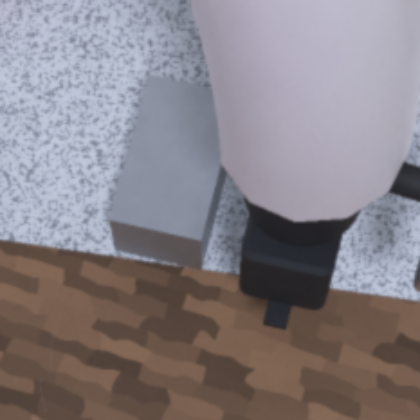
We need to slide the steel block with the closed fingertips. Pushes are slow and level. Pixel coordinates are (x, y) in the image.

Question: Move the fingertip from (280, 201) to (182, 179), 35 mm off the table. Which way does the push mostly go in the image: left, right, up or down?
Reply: left

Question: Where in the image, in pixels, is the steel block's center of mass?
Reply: (176, 173)

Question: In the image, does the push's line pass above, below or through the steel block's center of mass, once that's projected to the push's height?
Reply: Below it

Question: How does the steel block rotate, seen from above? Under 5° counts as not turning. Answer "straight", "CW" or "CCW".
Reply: CW
